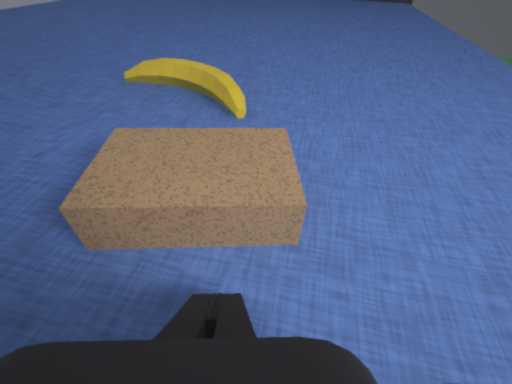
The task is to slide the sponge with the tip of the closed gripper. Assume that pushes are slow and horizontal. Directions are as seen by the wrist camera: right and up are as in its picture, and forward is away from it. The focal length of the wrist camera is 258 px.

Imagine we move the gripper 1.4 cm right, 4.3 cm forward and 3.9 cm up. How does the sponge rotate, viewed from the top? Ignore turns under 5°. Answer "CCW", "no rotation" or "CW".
CCW
